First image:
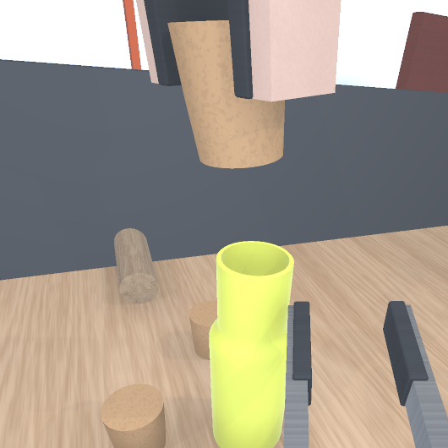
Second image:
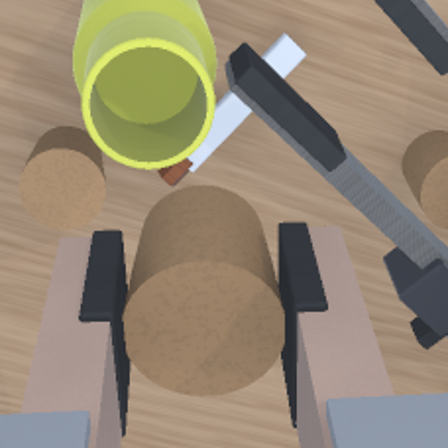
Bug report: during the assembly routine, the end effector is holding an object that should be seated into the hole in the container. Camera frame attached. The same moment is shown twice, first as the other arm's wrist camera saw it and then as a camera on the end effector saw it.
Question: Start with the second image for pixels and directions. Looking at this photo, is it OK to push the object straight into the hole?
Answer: No. Tilt the object's back end 4.6 deg right and 5.8 deg toward the camera, pivoting on its leading end. Move the object 8.1 mm left and 17.7 mm toward the camera. Then guide it straight in.

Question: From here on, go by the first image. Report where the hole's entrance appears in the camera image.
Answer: (255, 258)

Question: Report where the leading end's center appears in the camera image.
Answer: (241, 155)

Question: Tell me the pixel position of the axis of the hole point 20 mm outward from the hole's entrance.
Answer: (257, 214)

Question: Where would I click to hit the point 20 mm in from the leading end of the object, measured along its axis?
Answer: (234, 83)

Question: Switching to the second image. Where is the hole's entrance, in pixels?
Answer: (148, 106)

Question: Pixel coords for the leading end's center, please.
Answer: (202, 240)

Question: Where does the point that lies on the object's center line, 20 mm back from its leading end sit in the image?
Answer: (203, 290)

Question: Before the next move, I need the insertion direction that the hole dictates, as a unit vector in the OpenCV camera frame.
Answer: [-0.09, -0.45, 0.89]

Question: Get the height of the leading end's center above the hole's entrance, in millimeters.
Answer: 47.0

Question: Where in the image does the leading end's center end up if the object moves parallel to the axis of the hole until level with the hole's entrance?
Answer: (189, 167)

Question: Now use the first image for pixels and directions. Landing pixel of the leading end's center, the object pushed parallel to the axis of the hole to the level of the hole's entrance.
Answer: (239, 279)
